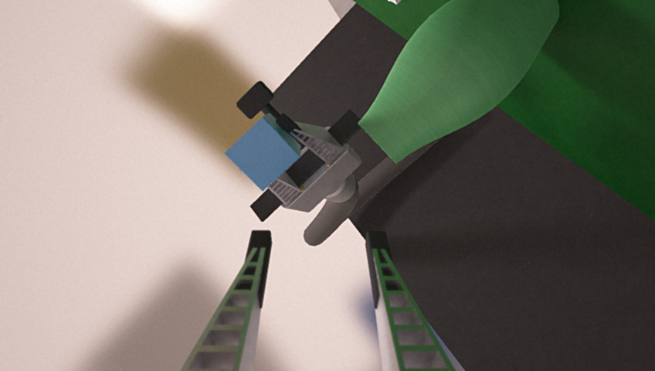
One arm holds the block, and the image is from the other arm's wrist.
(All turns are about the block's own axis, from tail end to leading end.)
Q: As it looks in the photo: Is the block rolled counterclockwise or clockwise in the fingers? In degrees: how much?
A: Clockwise, 2°
